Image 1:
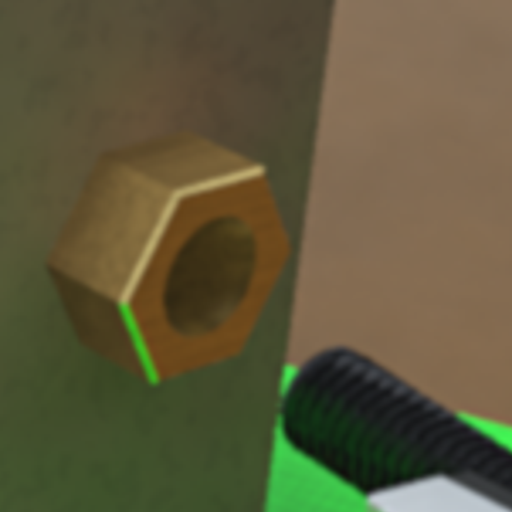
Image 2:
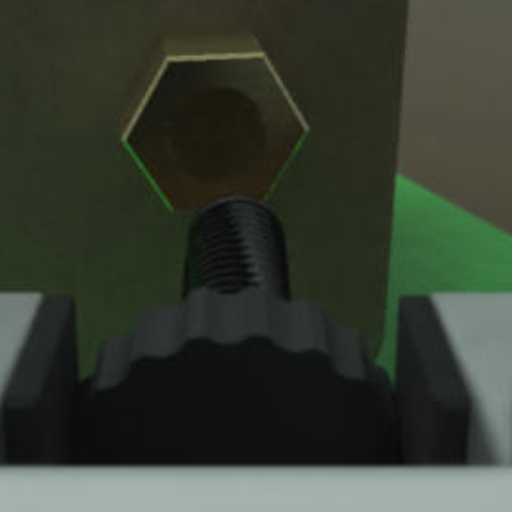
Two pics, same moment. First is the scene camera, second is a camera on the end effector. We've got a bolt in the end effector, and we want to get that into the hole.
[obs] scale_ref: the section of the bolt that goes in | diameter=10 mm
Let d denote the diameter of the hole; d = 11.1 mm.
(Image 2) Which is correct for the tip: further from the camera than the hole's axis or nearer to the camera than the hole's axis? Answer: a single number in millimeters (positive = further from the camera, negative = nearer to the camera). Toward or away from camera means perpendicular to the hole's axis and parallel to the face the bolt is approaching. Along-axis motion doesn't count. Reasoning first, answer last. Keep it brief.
Image 2: tip at (236, 238), hole at (216, 135)
Image 1: tip at (322, 397), hole at (210, 276)
Let g be the gap along the axis, d the offset away from image 2's camera, and s the offset to the right in image 2
s ≈ -1.4 mm
In image 2 it looks 10.2 mm out along the axis: 0.38 g + 0.92 d + 0.01 s = 10.2
In image 1 it looks 12.9 mm out along the axis: 0.79 g + 0.45 d + 0.41 s = 12.9
Solving: g = 14.0 mm, d = 5.3 mm
Answer: 5.3
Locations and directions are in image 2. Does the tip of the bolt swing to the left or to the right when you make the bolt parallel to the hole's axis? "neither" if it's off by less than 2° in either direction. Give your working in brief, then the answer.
Tip at (236, 238)
30 mm back along its center line: (236, 411)
If it were straight, that would be at (291, 412)
The difference has a component of 52.3 px to the left
At about 13.1 px/mm, that's 52.3 / 13.1 = 4.0 mm
Its back end leans asin(4.0 / 30) = 8° that way, so its tip points to the right
Answer: Left
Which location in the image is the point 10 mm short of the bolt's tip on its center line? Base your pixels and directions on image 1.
(399, 448)
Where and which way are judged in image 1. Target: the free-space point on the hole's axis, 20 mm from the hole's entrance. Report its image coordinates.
(382, 366)
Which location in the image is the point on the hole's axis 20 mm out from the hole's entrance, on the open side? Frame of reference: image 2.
(243, 213)
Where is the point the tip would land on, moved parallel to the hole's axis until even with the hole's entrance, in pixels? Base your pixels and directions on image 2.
(218, 181)
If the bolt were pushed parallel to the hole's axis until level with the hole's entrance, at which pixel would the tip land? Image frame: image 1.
(204, 334)
